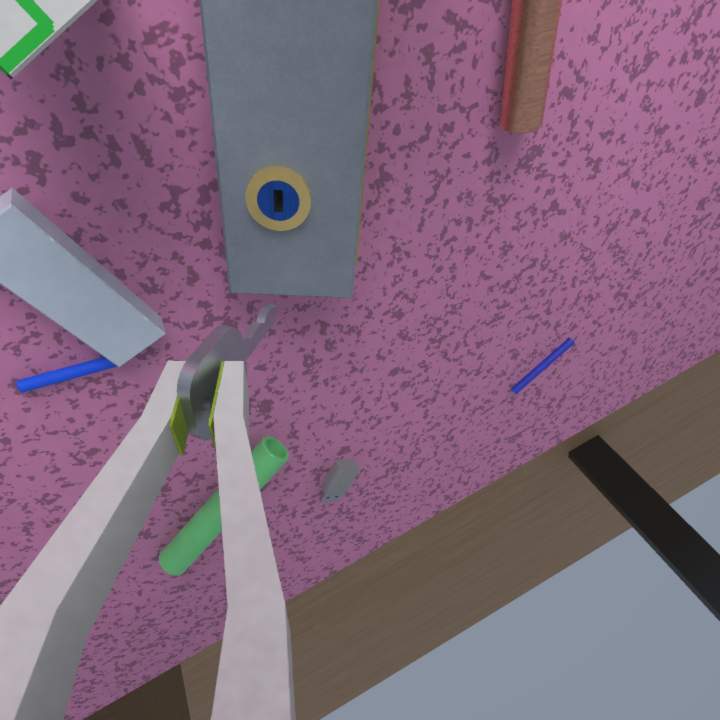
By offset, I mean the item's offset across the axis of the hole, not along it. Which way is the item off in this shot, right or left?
It's off to the right.

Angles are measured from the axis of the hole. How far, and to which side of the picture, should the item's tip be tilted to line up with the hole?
20° to the left

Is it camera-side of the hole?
No.

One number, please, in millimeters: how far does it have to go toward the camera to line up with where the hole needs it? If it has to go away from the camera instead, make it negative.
+24 mm
